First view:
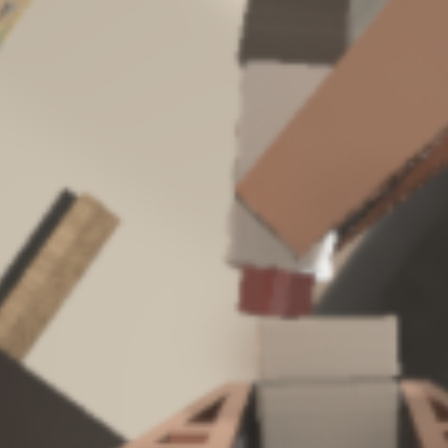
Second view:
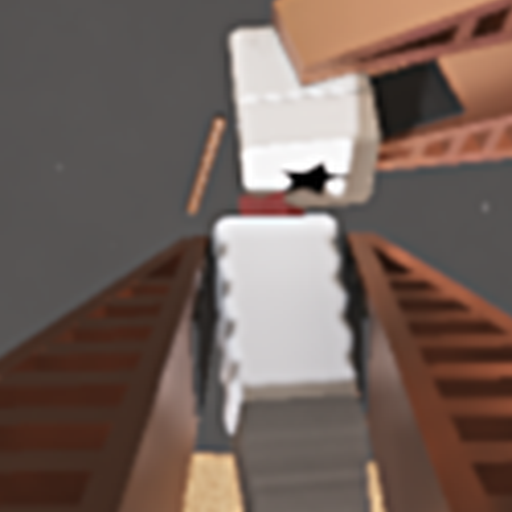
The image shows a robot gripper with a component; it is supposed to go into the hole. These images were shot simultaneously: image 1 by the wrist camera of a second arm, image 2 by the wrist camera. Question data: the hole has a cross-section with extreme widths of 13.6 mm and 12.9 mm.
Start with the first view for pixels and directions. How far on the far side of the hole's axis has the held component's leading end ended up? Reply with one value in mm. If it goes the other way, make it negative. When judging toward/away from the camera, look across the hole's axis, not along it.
+7.7
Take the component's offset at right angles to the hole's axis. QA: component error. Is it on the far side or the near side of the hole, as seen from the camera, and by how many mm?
Far side, 7.7 mm
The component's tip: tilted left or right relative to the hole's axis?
left
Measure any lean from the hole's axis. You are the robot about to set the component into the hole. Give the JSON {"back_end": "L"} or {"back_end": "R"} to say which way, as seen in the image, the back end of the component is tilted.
{"back_end": "R"}
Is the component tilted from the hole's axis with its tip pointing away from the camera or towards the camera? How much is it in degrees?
towards, 0.3°
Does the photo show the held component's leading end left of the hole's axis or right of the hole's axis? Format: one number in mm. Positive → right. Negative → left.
-8.1
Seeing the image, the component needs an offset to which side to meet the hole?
The right
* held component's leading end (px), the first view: (275, 317)
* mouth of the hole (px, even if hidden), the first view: (322, 320)
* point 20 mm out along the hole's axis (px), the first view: (319, 199)
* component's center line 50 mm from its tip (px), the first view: (302, 29)
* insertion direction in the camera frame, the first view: [0.03, 1.00, 0.06]
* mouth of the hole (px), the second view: (311, 179)
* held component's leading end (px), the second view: (267, 208)
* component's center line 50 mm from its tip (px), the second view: (300, 474)
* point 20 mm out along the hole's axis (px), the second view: (326, 283)
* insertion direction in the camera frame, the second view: [-0.12, -0.91, 0.40]
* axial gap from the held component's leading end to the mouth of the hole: 0.9 mm
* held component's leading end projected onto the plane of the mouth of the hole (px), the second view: (266, 204)
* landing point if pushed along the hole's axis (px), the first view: (275, 322)
